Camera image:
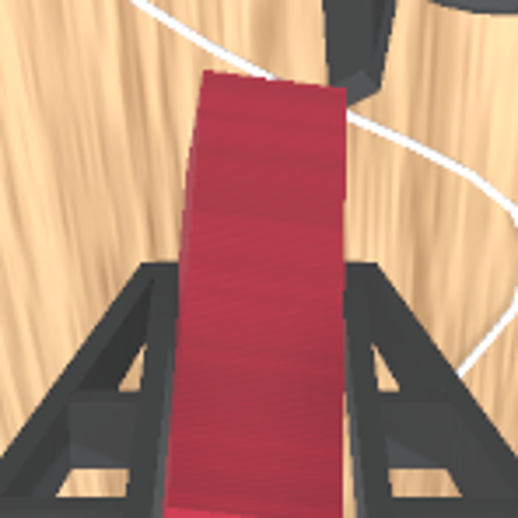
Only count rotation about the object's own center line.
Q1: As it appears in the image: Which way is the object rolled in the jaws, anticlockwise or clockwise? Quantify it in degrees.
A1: Clockwise, 8°
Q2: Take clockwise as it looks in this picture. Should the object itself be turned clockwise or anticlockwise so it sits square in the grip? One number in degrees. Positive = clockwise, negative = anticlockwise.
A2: -8
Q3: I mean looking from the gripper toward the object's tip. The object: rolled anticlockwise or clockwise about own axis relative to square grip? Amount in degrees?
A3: Clockwise, 8°
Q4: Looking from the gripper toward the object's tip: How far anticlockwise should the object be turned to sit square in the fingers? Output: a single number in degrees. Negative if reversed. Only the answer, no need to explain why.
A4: +8
